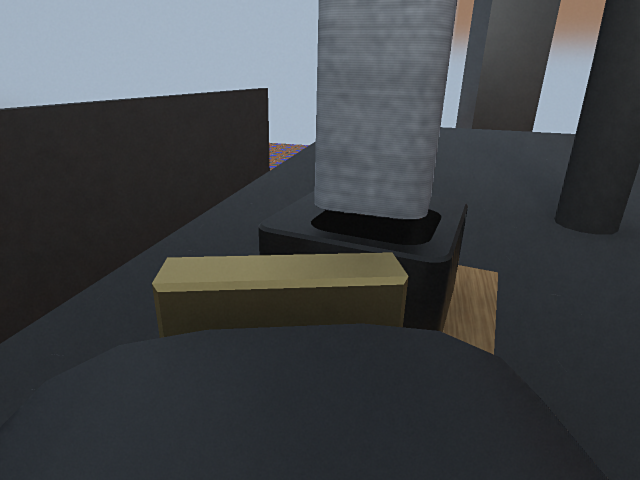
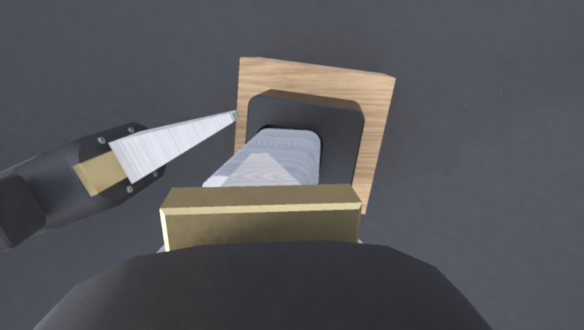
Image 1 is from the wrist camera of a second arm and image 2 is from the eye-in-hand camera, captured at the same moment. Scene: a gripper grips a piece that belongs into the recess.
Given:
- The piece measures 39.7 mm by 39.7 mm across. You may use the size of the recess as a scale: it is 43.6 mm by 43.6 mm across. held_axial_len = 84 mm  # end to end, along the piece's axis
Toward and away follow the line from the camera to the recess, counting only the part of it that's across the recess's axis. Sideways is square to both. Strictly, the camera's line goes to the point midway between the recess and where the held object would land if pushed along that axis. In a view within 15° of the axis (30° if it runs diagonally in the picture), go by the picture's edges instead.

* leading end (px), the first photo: (375, 199)
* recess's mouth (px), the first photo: (378, 218)
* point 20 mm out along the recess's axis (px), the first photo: (382, 166)
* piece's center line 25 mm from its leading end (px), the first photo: (380, 131)
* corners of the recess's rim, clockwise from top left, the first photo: (301, 227), (344, 196), (445, 210), (426, 249)
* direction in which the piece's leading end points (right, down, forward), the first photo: [-0.03, 0.92, 0.38]
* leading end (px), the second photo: (287, 160)
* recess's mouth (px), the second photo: (287, 160)
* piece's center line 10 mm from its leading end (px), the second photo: (284, 165)
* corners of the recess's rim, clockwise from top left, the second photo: (256, 122), (325, 132), (315, 196), (251, 185)
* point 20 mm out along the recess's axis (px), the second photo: (281, 170)
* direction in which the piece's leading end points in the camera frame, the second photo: [0.14, -0.34, 0.93]
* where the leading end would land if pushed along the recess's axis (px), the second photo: (289, 157)
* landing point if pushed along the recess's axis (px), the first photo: (373, 216)

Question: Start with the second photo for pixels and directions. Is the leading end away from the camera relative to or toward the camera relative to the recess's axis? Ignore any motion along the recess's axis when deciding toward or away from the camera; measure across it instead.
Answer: toward

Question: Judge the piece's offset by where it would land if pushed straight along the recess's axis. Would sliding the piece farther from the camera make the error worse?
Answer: No

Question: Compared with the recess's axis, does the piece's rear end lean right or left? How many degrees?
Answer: 0°

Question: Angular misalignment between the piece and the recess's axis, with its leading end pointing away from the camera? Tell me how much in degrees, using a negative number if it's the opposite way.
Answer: 0

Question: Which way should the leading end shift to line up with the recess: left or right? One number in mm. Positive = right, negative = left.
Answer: -0.4

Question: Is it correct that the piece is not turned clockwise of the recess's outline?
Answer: Yes

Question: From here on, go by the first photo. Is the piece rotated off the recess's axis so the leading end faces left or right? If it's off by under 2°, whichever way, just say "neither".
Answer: neither
